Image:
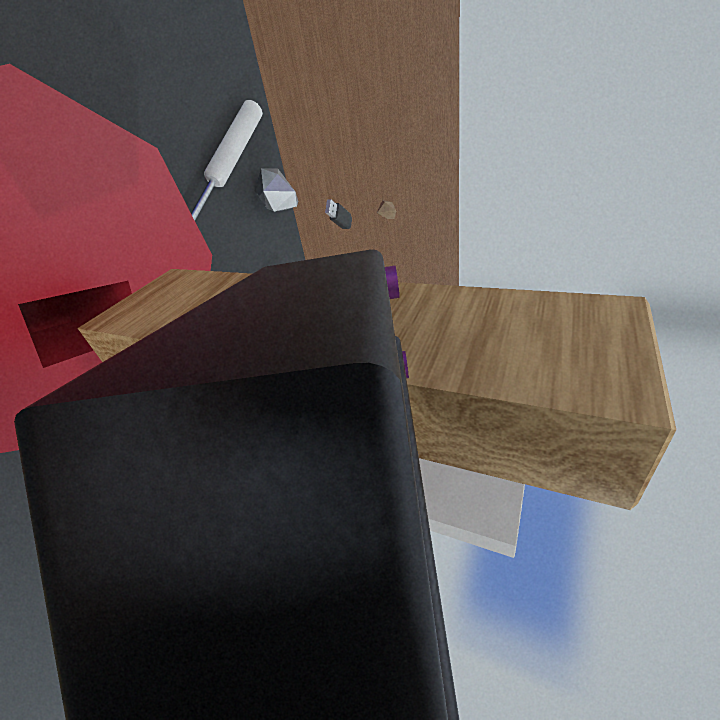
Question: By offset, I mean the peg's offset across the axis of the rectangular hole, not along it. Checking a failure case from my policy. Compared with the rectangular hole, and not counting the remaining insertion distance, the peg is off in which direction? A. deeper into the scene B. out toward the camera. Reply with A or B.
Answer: A
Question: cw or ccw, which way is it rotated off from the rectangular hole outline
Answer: ccw
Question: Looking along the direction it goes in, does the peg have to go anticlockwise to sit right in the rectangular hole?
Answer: No
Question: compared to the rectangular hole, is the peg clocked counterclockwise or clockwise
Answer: counterclockwise
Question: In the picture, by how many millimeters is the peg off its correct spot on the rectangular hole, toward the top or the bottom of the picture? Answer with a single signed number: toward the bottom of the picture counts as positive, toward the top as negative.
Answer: -1.9 mm
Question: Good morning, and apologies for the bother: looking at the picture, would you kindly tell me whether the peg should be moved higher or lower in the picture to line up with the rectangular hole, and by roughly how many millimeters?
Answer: Lower, by 1.9 mm
